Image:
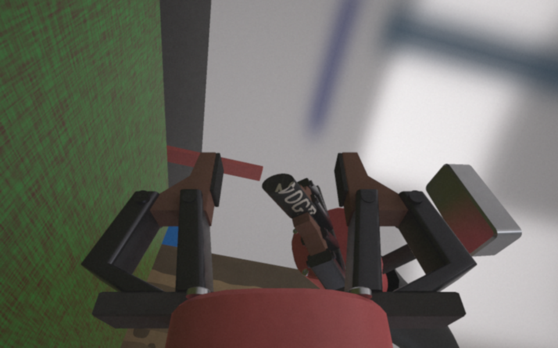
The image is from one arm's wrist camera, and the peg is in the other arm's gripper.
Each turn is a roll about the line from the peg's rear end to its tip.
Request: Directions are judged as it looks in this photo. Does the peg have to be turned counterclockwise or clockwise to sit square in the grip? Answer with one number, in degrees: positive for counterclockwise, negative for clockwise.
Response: 18

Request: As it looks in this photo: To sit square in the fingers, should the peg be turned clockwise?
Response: no

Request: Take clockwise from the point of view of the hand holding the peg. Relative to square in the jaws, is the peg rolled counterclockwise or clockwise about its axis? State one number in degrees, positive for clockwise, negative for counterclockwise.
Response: -18

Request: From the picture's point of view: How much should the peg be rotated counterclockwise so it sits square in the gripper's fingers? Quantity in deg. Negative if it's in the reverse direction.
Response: 18
